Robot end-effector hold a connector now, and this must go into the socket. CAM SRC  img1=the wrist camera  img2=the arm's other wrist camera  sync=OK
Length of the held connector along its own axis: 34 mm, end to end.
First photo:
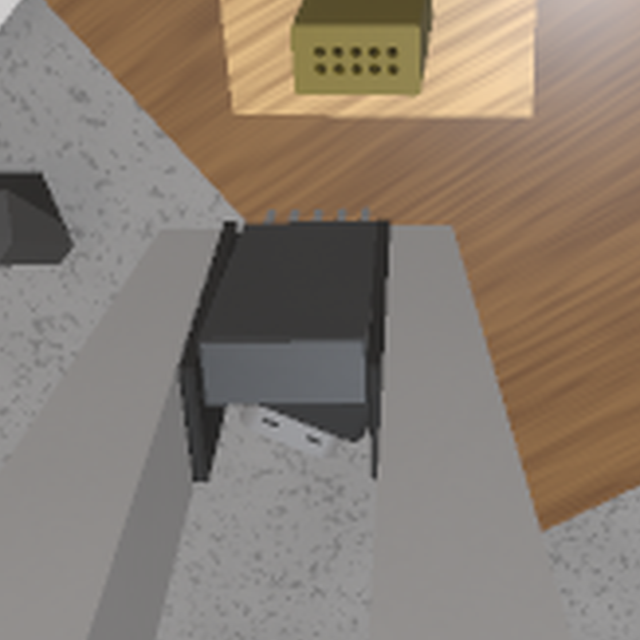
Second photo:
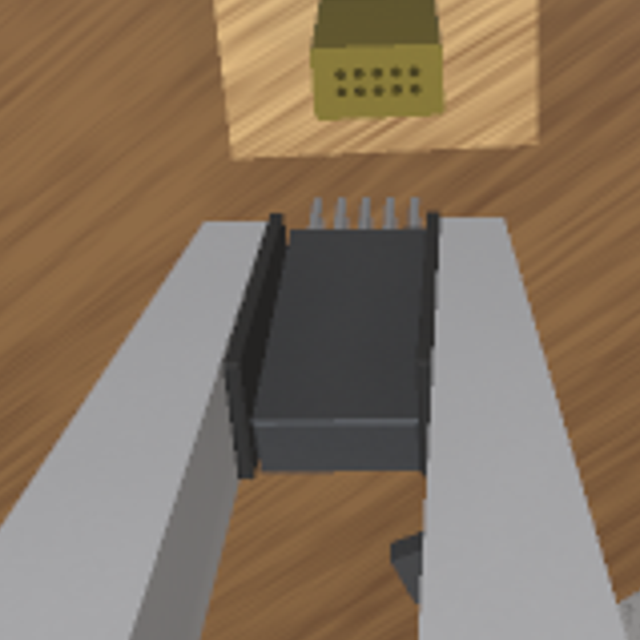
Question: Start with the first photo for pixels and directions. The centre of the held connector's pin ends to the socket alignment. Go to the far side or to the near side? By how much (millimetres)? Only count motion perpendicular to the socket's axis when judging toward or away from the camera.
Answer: 0.3 mm to the near side
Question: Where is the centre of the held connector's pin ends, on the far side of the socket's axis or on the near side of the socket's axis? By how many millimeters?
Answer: 0.3 mm to the far side
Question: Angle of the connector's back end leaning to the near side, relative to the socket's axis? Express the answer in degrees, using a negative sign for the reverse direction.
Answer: 11
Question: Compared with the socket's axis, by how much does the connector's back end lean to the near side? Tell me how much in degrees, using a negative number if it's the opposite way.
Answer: 11
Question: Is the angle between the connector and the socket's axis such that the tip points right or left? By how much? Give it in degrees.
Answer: 1 degree left
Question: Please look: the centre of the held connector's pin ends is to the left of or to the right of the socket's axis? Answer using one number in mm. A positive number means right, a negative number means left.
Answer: 1.0
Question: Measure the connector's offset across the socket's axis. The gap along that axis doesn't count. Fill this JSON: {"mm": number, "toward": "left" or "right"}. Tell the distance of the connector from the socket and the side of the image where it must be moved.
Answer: {"mm": 1.0, "toward": "left"}
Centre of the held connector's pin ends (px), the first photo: (319, 223)
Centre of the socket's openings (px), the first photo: (356, 61)
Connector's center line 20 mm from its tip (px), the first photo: (301, 300)
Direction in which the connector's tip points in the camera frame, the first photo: [0.00, -0.36, 0.93]
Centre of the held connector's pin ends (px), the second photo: (367, 210)
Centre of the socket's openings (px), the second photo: (378, 82)
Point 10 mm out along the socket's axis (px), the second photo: (377, 107)
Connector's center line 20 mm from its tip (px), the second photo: (352, 334)
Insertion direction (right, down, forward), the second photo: [-0.06, -0.43, 0.90]
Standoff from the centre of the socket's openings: 43.4 mm
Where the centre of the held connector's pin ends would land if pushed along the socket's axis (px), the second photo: (371, 78)
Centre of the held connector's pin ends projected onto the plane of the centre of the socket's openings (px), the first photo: (362, 65)
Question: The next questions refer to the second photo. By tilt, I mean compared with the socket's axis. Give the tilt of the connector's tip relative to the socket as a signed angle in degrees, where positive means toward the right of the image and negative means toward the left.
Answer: +3°
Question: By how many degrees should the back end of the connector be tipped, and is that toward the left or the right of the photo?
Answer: 3°, toward the right.
